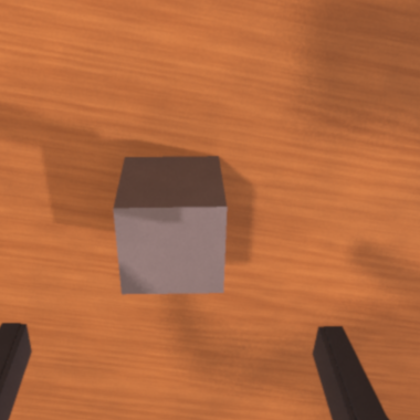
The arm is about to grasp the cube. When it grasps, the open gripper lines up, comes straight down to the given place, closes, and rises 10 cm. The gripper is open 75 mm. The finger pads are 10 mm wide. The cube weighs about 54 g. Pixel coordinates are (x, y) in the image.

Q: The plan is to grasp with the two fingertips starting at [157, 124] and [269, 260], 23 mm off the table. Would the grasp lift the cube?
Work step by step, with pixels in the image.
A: Way in: clear.
The fingers overlap it by 16 mm from their tips.
They meet a corner or a slope.
That's too steep for friction to hold.
Answer: No.
